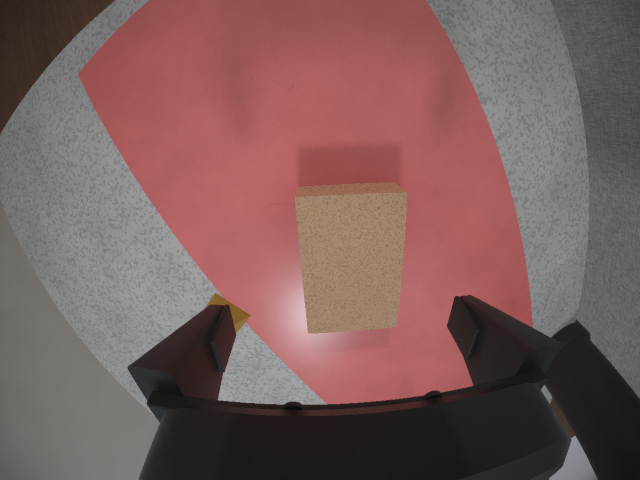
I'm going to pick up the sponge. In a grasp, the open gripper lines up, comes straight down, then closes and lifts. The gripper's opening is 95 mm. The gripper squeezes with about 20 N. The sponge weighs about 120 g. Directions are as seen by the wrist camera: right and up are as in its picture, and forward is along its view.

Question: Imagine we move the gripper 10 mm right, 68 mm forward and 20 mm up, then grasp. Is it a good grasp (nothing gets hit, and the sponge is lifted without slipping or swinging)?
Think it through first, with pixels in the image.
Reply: Open fingertips: (278, 261) and (421, 257)
Their height above the table: 10 mm
Way in: clear.
The fingers overlap it by 16 mm from their tips.
Width at the pads: 60 mm
Once gripped, the pads press on it head-on.
Weight: about 120 g
Center of mass: (350, 261), 1 mm horizontally from the middle of where it's gripped
The pads can hold that.
Answer: Yes

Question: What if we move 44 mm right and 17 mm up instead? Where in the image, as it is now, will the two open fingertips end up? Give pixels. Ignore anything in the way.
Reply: (335, 283) and (525, 270)

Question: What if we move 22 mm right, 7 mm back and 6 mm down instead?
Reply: (281, 341) and (495, 323)
